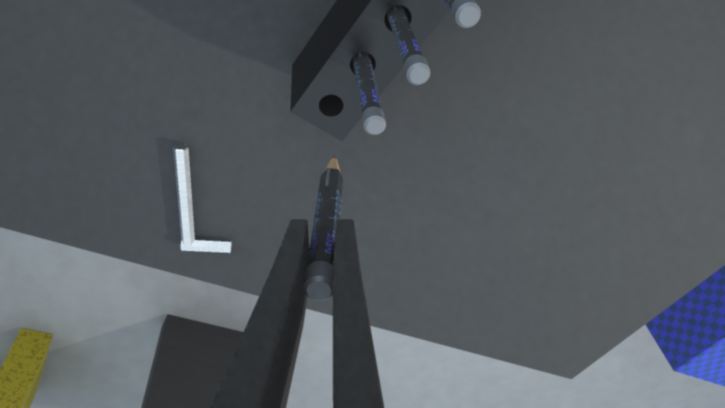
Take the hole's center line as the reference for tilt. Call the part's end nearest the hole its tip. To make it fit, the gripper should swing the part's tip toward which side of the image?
Left

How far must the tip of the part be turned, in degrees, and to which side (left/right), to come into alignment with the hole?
5 degrees, left

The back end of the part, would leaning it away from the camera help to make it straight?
Yes
